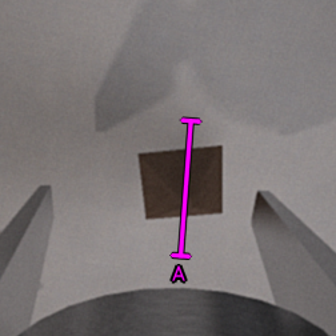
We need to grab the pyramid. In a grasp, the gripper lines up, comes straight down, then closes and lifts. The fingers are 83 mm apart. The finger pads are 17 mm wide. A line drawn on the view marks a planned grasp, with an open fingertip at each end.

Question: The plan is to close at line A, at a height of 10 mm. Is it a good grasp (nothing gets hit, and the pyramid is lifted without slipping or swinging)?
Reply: No
